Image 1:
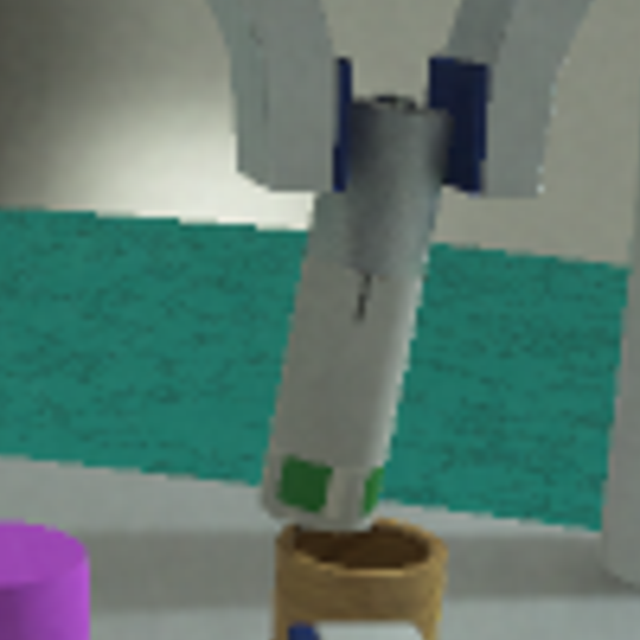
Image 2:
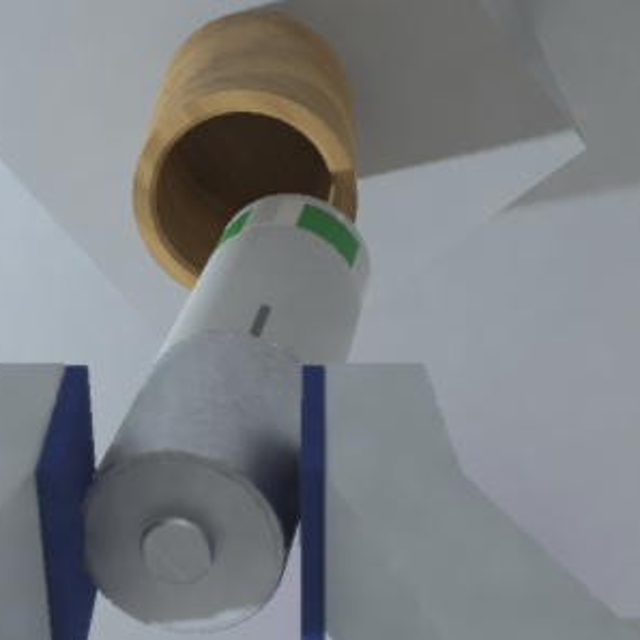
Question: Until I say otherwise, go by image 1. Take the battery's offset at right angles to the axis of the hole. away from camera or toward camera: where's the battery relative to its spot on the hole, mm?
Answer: away from camera, 5.1 mm
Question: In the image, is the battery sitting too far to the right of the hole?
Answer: No
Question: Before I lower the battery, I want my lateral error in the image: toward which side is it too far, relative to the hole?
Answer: The left.
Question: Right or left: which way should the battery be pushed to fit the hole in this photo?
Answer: It should be pushed to the right.
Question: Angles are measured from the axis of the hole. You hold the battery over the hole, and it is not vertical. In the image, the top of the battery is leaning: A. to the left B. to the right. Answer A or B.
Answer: B
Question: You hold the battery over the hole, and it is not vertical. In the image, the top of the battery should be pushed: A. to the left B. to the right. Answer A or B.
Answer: A
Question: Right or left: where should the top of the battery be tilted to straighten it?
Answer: left
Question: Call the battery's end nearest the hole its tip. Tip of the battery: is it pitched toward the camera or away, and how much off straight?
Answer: Toward, 2°
